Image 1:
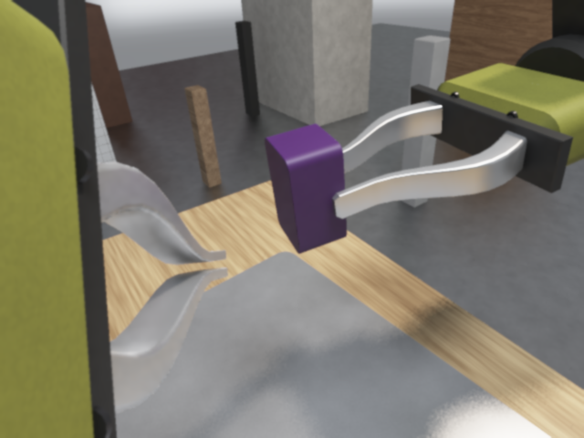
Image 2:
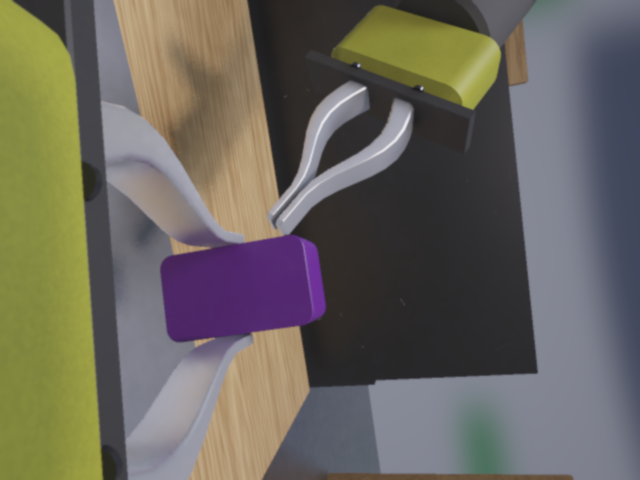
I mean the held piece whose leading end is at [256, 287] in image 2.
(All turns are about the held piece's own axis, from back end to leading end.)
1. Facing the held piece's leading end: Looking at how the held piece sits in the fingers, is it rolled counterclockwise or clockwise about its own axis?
Clockwise
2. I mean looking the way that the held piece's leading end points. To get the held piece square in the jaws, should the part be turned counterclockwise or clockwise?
Clockwise
